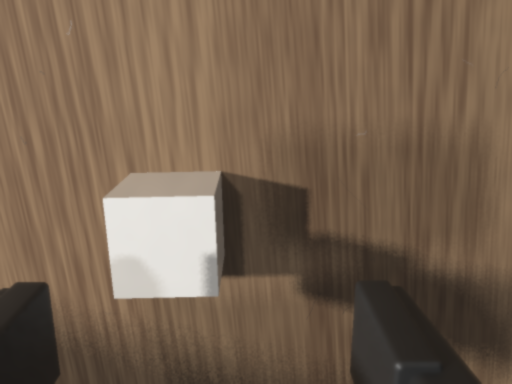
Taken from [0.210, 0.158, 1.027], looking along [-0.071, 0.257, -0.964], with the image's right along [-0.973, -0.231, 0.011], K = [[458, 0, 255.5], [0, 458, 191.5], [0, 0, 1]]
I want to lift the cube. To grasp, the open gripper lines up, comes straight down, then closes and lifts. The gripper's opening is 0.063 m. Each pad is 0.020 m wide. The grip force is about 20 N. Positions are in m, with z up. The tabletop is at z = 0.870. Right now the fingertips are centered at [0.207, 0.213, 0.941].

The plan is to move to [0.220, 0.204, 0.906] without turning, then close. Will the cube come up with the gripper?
No.

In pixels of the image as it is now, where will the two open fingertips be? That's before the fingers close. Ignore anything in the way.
[63, 223] and [290, 223]

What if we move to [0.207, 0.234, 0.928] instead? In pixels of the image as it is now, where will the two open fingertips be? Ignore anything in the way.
[67, 371] and [317, 370]
